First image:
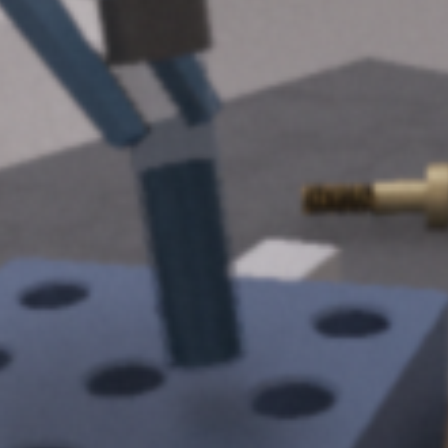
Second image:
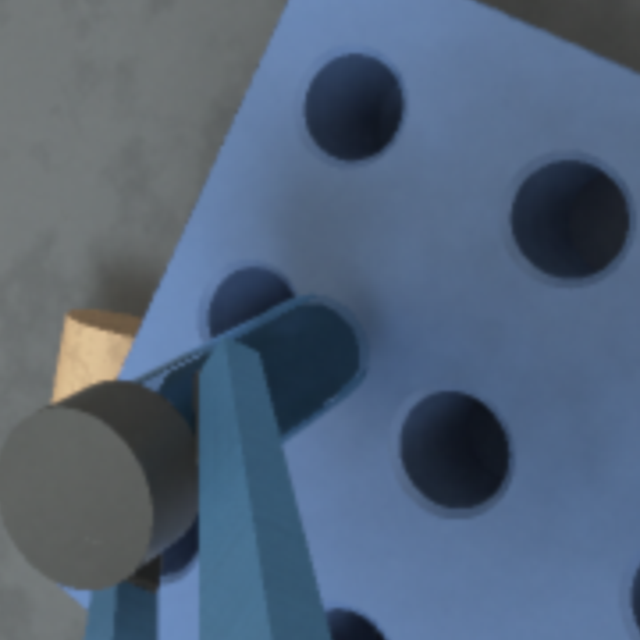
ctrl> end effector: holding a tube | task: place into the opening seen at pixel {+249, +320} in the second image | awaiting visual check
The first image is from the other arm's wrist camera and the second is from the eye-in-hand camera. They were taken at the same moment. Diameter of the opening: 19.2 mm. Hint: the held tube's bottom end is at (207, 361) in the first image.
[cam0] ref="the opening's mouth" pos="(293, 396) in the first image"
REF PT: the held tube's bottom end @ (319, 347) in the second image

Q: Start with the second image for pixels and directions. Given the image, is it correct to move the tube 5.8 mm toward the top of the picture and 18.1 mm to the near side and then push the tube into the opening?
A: No. That move goes the wrong way. Swing the tube's rear end 11° toward the top of the picture and 2° to the far side, pivoting on its tip. Move the tube 5.8 mm toward the top of the picture and 18.1 mm to the far side. Then push it straight in.
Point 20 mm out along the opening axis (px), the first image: (289, 313)
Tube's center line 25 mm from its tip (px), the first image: (189, 249)
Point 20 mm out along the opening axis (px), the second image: (191, 324)
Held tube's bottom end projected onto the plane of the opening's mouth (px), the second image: (343, 344)
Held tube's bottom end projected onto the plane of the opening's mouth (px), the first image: (210, 398)
